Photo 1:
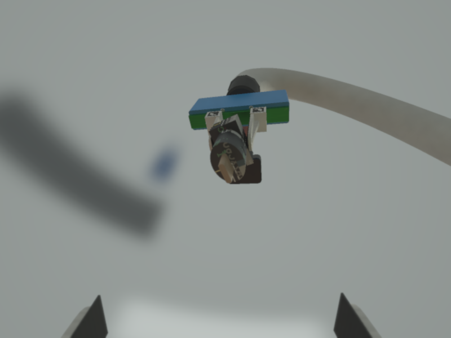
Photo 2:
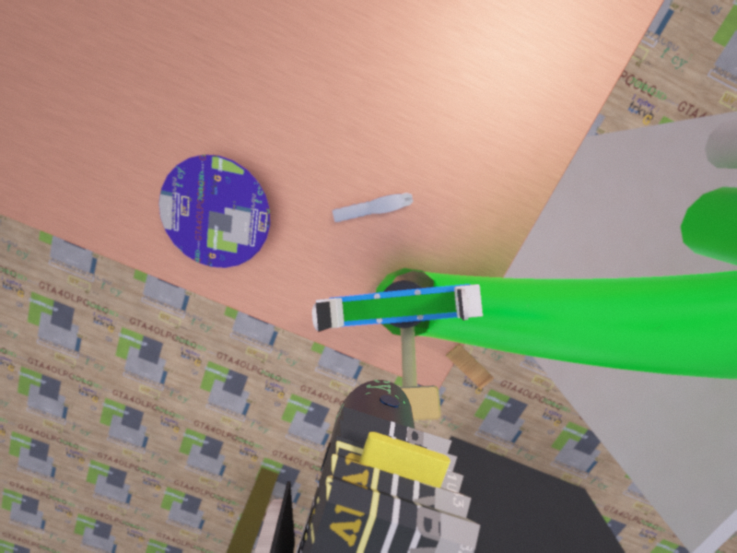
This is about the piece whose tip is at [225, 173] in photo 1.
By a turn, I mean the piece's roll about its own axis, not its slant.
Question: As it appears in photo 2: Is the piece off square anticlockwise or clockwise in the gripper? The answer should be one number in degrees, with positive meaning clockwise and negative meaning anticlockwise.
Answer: 17.4
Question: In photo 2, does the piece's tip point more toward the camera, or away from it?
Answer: away
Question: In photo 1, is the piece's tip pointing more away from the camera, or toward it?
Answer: toward
